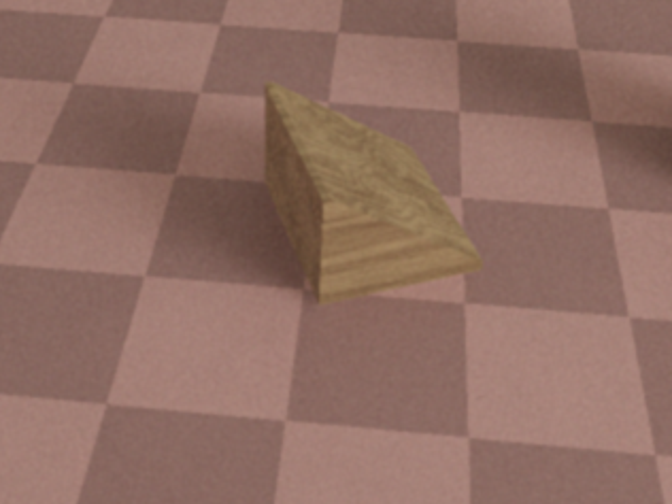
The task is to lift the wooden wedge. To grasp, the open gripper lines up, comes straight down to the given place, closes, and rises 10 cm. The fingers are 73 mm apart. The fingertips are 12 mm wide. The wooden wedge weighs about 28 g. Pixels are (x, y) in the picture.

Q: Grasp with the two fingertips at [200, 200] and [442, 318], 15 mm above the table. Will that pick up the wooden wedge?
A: No
